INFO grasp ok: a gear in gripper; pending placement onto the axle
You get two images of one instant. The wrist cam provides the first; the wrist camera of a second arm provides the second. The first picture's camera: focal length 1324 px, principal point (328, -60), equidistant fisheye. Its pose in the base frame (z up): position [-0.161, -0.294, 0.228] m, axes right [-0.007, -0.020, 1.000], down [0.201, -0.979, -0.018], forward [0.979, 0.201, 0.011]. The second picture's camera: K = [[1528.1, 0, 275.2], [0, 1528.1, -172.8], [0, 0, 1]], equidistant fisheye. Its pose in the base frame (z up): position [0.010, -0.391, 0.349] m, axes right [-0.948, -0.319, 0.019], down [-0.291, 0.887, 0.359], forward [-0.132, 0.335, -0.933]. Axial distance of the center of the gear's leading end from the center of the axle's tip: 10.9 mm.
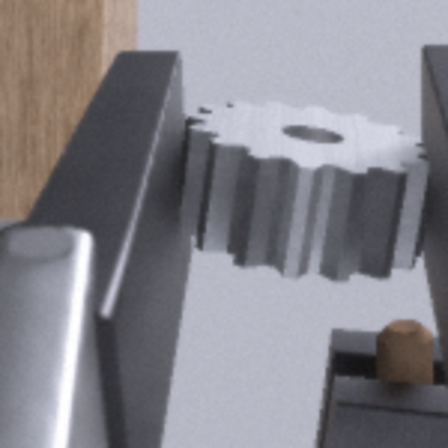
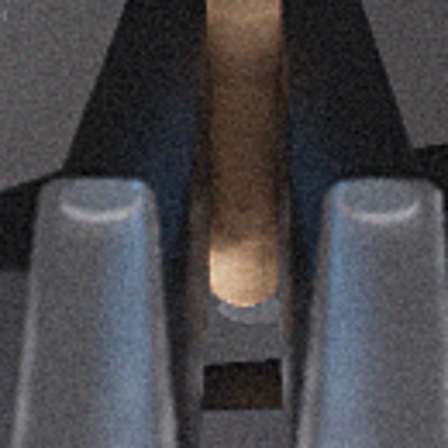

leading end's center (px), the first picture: (296, 235)
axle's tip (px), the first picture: (404, 325)
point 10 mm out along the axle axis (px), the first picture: (404, 238)
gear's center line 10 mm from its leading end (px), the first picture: (311, 144)
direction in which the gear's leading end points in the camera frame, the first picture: [-0.15, 0.98, 0.10]
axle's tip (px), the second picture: (244, 293)
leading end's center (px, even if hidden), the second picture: (251, 307)
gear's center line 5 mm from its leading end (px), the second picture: (250, 349)
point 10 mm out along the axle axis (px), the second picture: (244, 373)
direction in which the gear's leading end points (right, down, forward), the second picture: [0.02, -0.98, -0.20]
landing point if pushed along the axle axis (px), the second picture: (251, 222)
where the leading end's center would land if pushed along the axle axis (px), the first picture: (299, 331)

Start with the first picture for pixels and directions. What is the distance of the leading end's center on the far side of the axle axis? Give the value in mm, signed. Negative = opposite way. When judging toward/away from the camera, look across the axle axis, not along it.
-1.0

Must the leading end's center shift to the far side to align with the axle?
yes

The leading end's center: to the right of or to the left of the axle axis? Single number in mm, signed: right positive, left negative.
-11.2

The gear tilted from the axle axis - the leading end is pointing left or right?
left

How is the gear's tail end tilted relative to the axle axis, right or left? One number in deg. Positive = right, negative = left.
10
